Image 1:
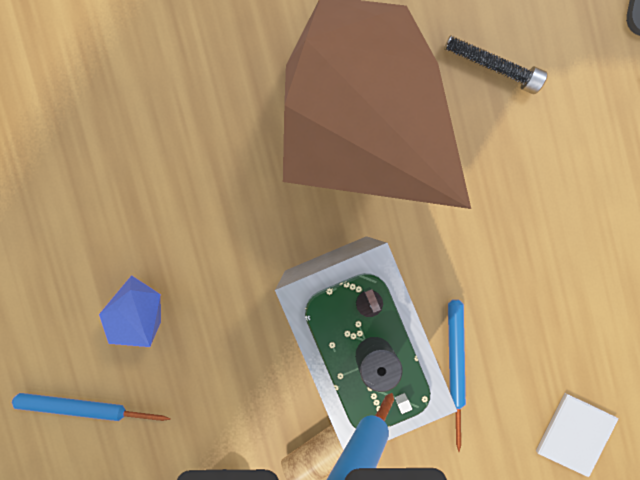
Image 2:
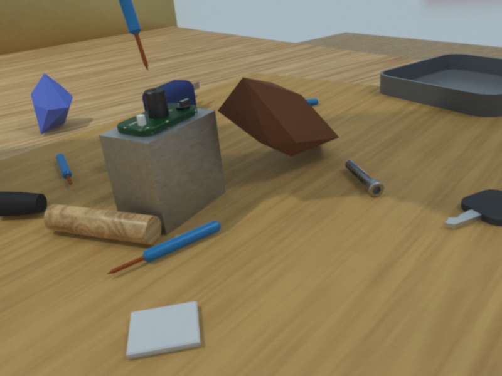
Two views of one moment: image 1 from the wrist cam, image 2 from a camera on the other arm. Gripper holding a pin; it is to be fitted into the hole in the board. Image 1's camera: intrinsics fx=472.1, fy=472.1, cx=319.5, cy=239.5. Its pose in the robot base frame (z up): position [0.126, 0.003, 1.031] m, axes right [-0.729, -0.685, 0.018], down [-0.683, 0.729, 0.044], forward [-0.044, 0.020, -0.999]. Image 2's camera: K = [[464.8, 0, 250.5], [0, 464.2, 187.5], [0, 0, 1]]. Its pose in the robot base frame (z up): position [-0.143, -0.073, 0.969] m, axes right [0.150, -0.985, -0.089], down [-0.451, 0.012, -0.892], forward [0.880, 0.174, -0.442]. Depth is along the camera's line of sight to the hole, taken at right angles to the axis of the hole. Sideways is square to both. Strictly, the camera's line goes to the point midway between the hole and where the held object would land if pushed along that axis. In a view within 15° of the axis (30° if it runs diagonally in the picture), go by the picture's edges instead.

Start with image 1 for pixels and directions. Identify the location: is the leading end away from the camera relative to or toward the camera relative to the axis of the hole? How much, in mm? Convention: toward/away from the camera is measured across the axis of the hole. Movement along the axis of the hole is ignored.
Away, 2.0 mm
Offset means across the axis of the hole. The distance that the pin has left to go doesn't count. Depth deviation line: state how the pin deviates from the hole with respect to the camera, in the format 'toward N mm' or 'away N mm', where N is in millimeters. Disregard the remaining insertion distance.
away 2.0 mm
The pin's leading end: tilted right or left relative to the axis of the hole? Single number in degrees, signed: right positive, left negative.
18.2
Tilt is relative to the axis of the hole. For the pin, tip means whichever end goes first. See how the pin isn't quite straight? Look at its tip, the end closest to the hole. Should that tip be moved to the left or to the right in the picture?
Left
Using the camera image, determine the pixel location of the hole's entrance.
(381, 371)
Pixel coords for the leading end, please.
(391, 393)
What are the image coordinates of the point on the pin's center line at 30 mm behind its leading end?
(361, 455)
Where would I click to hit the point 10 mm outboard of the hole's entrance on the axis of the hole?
(387, 385)
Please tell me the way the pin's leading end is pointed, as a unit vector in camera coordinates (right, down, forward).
[0.32, -0.05, 0.95]
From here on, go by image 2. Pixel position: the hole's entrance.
(154, 90)
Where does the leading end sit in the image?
(147, 70)
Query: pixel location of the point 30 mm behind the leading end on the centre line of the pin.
(128, 11)
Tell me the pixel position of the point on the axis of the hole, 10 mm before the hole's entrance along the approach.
(150, 70)
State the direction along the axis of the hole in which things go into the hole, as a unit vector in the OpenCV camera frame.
[0.09, 0.89, 0.44]
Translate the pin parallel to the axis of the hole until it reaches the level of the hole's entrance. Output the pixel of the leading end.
(151, 91)
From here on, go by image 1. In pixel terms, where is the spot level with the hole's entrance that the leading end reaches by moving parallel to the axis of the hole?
(384, 378)
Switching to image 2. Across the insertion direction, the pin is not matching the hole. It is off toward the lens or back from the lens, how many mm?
Toward the lens, 1.4 mm.
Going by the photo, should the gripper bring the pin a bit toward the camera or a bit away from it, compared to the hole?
A bit away from the camera, 1.4 mm.
